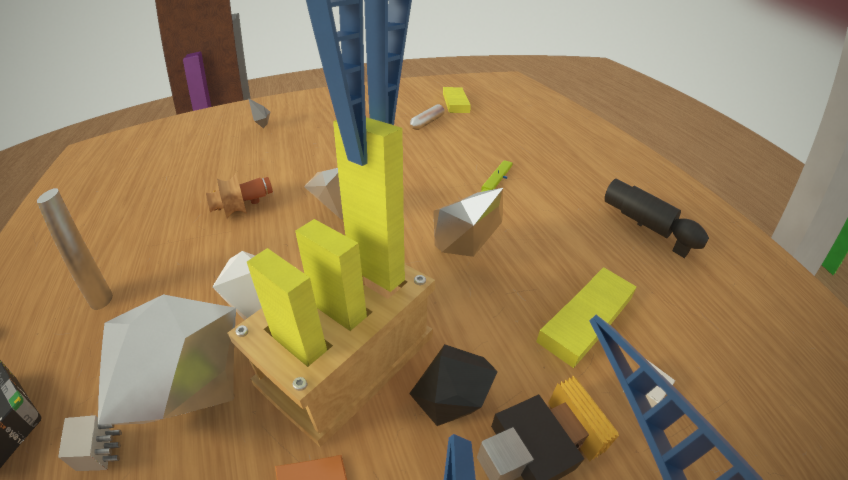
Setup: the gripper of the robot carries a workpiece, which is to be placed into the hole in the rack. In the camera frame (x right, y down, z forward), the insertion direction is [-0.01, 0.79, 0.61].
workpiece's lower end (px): [376, 274]

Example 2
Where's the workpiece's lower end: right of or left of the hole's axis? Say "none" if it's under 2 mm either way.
none
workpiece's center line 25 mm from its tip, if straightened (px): [373, 234]
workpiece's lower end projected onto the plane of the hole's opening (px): [377, 278]
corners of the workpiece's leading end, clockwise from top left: [349, 268], [364, 257], [404, 279], [390, 292]
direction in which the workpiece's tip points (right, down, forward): [-0.01, 0.79, 0.61]
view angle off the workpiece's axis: 47.8°

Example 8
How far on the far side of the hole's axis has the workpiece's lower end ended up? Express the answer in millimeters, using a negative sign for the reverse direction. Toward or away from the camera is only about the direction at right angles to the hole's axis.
-2

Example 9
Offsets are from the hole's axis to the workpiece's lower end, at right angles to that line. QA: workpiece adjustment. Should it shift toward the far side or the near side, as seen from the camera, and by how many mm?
Far side, 2 mm
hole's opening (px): [374, 276]

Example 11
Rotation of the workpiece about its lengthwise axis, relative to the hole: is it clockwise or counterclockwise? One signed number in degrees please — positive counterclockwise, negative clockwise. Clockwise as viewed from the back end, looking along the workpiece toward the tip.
0.0
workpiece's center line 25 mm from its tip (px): [373, 234]

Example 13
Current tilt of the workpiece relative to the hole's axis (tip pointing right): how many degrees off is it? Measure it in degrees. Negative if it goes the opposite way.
0.0
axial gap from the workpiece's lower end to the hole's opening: 3 mm
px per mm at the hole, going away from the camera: 1.3
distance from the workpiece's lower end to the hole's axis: 2 mm
